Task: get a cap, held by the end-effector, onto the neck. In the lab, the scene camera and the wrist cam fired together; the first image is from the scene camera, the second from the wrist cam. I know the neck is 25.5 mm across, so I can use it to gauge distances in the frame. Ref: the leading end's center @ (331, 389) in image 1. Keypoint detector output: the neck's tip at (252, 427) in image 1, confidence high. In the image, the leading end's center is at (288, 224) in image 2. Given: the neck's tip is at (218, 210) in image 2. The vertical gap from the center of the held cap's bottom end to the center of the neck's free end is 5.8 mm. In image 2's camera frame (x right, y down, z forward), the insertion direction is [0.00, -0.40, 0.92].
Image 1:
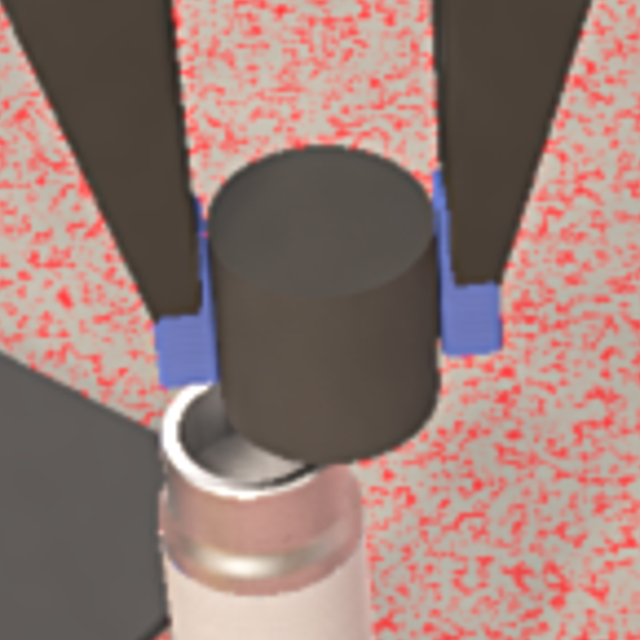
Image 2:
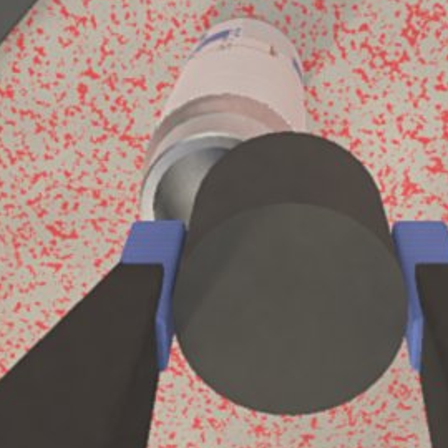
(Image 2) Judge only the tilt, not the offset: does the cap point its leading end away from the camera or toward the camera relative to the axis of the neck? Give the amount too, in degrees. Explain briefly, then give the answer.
Leading end at (288, 224)
30 mm back along its center line: (290, 310)
If it were straight, that would be at (287, 309)
The difference has a component of 0.8 px away from the camera
At about 7.1 px/mm, that's 0.8 / 7.1 = 0.1 mm
Its tail end leans asin(0.1 / 30) = 0° that way
So: 0°

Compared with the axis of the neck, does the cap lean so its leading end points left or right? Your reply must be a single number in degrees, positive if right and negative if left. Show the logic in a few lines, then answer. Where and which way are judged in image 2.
Leading end at (288, 224)
30 mm back along its center line: (290, 310)
If it were straight, that would be at (287, 309)
The difference has a component of 3.3 px right
At about 7.87 px/mm, that's 3.3 / 7.87 = 0.4 mm
Its tail end leans asin(0.4 / 30) = 1° that way, so its leading end points left
So: -1

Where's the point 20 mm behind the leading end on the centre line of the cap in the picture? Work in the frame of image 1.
(324, 282)

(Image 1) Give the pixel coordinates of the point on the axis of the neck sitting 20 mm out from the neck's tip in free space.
(241, 322)

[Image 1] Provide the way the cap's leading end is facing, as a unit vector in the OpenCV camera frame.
[-0.03, 0.65, 0.76]

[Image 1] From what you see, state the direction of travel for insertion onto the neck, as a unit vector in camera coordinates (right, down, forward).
[-0.02, 0.65, 0.76]

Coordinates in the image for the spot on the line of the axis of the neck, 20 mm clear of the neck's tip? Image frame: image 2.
(208, 259)

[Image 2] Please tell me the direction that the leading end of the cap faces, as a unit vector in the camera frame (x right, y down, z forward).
[-0.01, -0.40, 0.92]

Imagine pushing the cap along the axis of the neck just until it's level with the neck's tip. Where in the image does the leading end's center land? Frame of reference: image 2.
(288, 211)

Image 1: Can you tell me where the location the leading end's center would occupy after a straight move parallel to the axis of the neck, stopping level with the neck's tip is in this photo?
(333, 419)

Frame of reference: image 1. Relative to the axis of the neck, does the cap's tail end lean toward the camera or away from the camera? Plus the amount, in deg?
0°
